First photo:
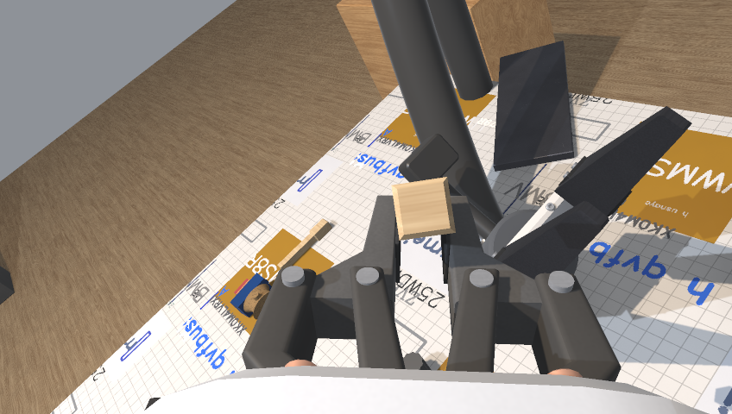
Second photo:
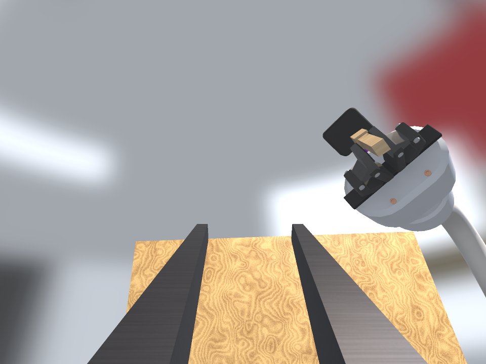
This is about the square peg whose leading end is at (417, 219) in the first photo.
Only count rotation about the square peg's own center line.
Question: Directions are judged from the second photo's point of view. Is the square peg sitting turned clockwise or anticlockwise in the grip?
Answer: clockwise
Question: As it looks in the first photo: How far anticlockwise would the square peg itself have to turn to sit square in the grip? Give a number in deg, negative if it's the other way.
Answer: -9
